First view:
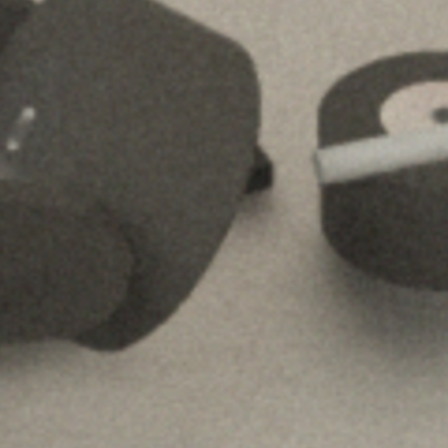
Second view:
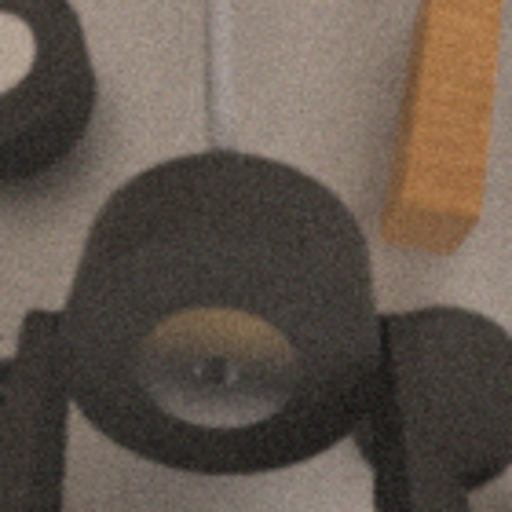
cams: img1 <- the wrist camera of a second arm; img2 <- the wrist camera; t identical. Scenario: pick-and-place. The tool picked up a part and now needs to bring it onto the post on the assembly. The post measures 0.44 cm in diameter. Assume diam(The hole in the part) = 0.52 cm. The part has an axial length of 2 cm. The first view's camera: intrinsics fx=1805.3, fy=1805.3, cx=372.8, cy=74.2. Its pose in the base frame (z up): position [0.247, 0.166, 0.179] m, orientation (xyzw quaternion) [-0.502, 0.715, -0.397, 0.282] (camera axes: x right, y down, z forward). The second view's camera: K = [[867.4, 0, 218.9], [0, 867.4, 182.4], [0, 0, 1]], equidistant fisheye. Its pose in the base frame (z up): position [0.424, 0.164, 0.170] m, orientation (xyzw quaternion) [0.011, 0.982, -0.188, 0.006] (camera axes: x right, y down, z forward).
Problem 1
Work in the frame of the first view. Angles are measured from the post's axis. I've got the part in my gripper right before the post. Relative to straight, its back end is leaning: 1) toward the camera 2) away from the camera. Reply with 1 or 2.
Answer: 1

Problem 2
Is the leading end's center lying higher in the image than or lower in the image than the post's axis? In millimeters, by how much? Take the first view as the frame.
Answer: higher, 1 mm
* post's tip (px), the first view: (317, 167)
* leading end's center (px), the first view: (165, 194)
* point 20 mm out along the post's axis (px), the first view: (161, 199)
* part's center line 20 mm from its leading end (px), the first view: (21, 129)
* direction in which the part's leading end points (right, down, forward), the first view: [0.78, 0.41, 0.48]
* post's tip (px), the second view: (220, 151)
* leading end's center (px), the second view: (227, 274)
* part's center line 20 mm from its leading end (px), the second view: (217, 371)
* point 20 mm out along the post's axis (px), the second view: (223, 278)
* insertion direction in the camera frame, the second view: [-0.02, -0.93, 0.37]
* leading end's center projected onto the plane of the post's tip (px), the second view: (224, 148)
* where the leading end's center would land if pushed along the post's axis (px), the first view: (318, 162)

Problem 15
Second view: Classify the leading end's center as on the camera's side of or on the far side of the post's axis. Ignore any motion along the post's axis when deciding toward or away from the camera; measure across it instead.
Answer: camera's side

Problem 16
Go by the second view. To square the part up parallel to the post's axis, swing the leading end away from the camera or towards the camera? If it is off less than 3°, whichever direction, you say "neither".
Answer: towards

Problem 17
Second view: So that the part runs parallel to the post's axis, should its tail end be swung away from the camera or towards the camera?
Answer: away
